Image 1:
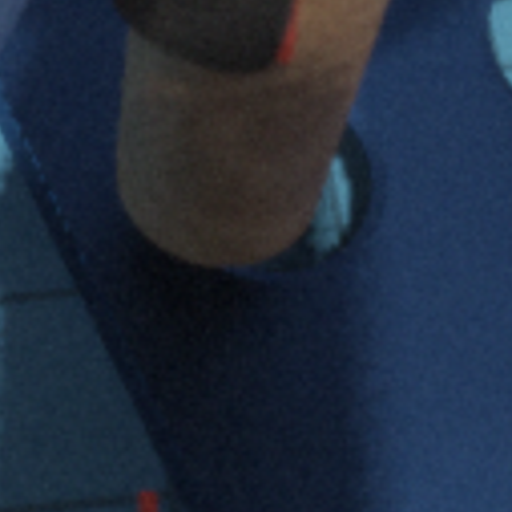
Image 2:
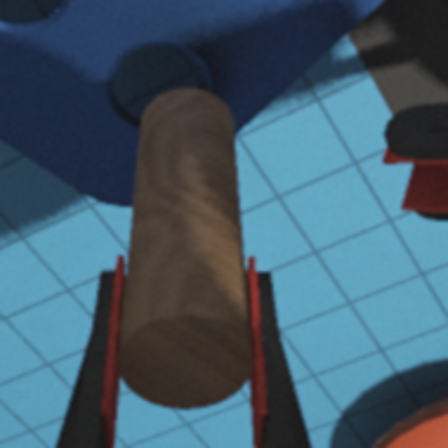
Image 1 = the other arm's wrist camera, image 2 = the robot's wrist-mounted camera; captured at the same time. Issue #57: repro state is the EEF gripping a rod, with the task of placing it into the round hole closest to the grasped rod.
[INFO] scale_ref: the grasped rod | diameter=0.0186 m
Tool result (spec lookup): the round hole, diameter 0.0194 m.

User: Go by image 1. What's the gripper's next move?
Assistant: Shift the rod 4.7 mm right and 5.2 mm away from the camera. Then guide it straight in.
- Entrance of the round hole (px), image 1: (271, 172)
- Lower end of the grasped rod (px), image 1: (219, 169)
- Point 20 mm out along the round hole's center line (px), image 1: (299, 70)
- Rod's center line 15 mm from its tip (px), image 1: (236, 90)
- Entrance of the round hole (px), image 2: (159, 88)
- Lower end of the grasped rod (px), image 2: (187, 127)
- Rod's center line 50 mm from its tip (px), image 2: (185, 331)
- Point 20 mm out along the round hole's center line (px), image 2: (155, 146)
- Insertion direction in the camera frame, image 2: [0.00, -0.46, 0.89]
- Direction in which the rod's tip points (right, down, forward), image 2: [0.00, -0.46, 0.89]
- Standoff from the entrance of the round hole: 8.5 mm
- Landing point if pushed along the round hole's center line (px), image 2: (187, 104)
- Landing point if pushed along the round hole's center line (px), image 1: (211, 208)
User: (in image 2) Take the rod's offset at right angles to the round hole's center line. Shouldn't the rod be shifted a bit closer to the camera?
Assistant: Yes
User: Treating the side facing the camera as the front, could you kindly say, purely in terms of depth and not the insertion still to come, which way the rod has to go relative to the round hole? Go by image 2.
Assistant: Toward the front
